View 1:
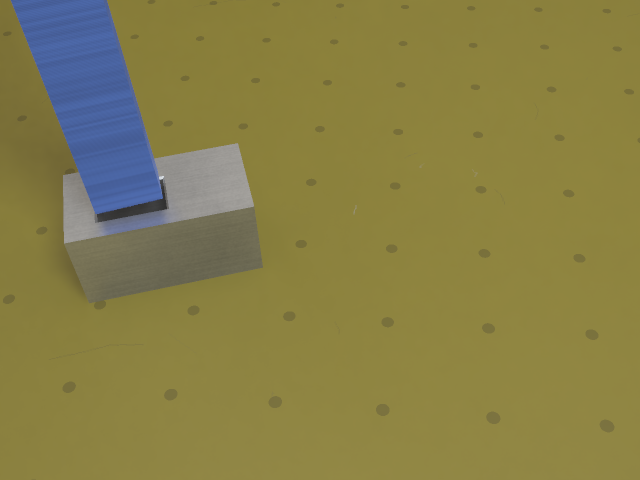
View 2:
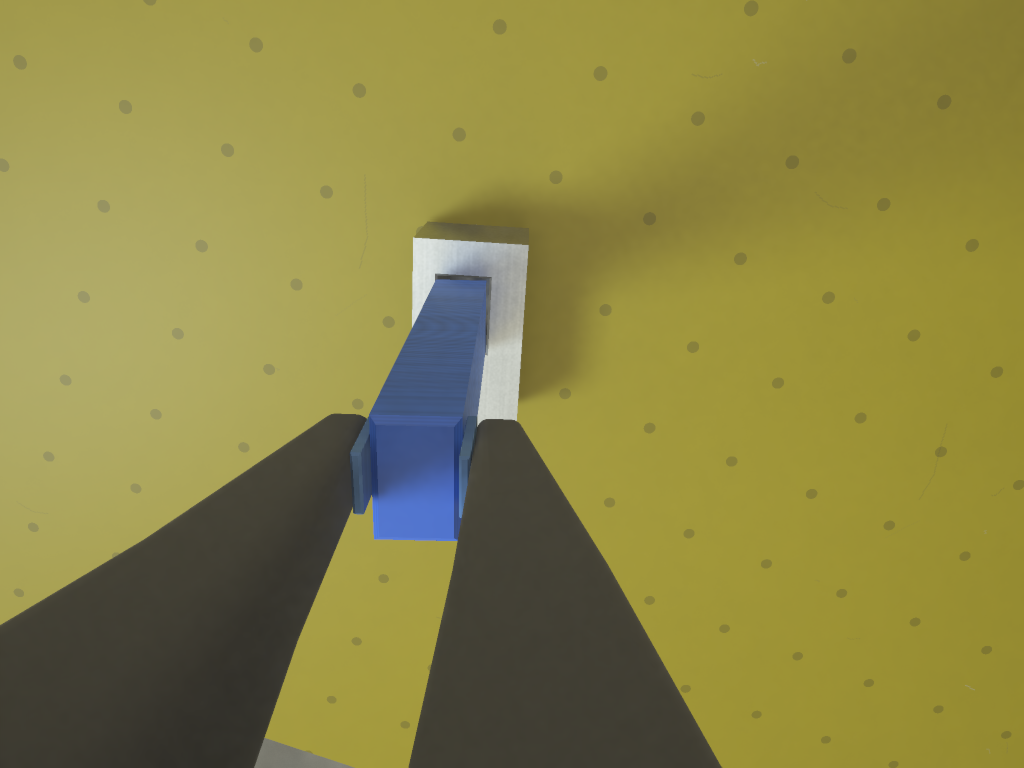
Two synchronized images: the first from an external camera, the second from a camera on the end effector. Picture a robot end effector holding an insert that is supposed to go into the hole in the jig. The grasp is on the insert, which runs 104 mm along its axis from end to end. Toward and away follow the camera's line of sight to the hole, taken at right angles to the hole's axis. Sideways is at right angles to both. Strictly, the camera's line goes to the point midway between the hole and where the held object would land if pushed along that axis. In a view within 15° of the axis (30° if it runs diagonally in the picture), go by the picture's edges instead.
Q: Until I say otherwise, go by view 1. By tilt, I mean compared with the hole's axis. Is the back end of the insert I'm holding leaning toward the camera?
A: No.

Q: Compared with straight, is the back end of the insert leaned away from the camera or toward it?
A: Away from the camera

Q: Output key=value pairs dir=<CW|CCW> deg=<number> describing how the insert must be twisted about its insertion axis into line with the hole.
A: dir=CW deg=2
